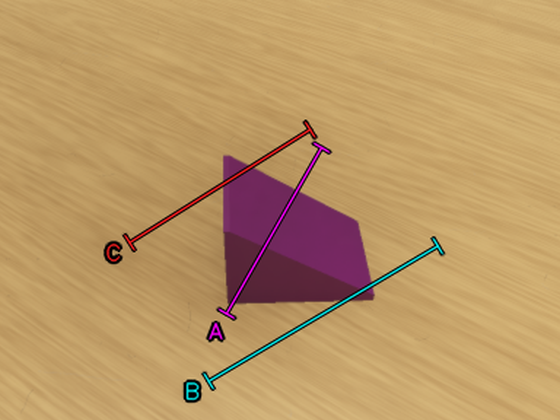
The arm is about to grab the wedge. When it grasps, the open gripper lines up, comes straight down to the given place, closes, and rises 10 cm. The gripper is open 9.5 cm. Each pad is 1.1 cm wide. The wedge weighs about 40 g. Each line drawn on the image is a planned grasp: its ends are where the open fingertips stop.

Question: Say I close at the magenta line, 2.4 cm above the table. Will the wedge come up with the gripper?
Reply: No
